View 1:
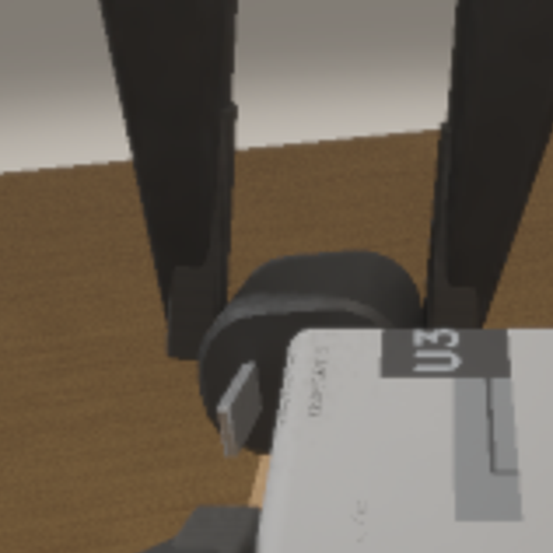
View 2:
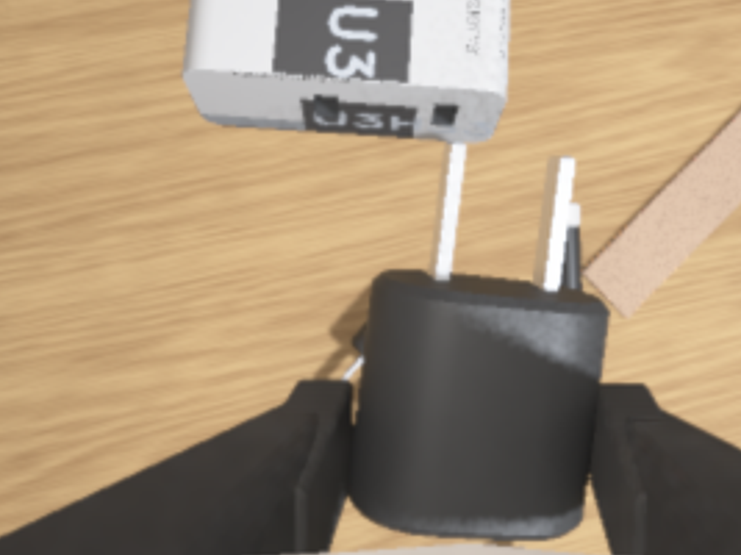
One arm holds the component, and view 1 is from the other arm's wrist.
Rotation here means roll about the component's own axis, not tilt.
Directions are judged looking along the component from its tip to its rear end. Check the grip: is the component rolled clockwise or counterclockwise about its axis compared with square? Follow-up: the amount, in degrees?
11 degrees counterclockwise
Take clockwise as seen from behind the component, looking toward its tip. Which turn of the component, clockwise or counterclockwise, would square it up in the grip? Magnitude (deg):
11 degrees counterclockwise
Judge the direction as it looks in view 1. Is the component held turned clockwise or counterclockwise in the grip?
counterclockwise
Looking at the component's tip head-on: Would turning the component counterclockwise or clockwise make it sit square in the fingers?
clockwise
